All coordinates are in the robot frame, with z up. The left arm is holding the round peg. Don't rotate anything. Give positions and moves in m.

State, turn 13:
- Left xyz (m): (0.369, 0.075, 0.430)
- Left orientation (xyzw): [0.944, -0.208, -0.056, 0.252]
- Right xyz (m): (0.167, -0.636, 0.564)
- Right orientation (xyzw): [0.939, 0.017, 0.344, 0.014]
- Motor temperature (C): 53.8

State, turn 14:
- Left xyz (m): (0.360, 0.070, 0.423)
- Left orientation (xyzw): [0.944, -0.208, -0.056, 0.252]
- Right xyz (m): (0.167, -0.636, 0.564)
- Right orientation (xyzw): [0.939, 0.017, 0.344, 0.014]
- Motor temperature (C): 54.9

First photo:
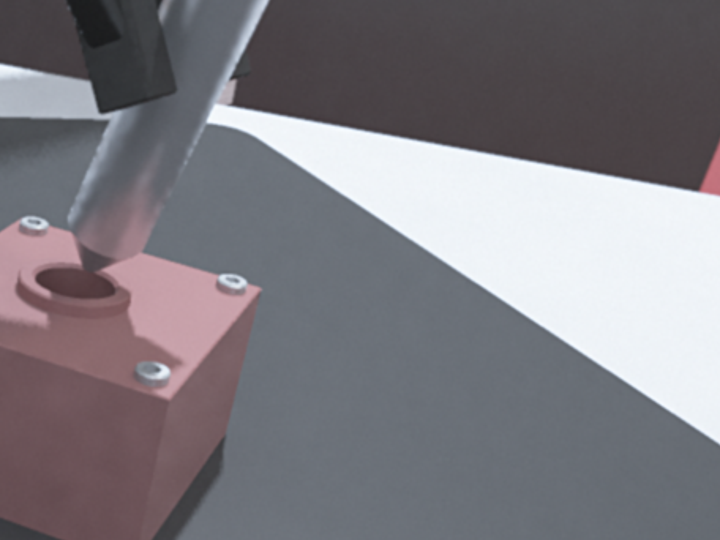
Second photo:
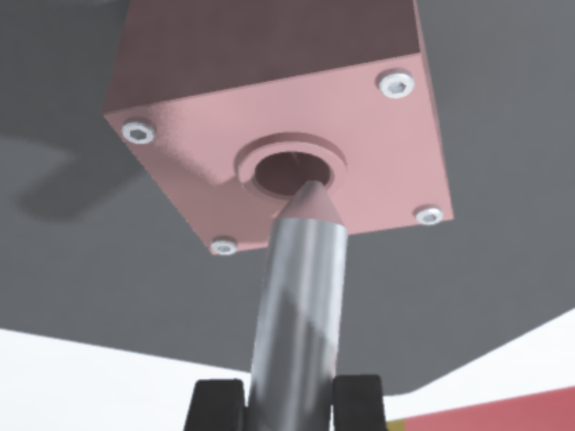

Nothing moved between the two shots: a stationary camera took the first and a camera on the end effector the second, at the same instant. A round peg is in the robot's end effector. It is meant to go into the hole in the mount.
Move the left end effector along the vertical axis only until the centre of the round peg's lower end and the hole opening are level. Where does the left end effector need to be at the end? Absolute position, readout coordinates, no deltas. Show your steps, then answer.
Now at (0.360, 0.070, 0.423)
Move by (0.000, 0.000, -0.002)
x: 0.360 + 0.000 = 0.360
y: 0.070 + 0.000 = 0.070
z: 0.423 - 0.002 = 0.421
Answer: (0.360, 0.070, 0.421)
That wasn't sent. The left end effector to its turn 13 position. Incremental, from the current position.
(0.009, 0.005, 0.007)
